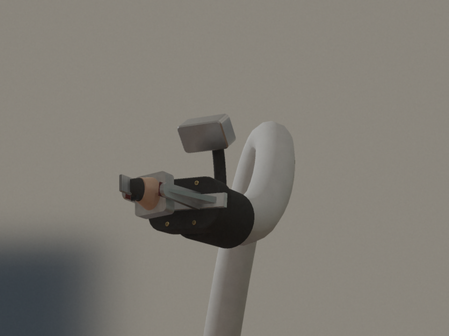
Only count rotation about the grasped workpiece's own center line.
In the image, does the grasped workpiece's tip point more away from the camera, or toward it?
Toward
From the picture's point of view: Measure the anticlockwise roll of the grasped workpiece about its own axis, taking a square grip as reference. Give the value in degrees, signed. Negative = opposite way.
+7
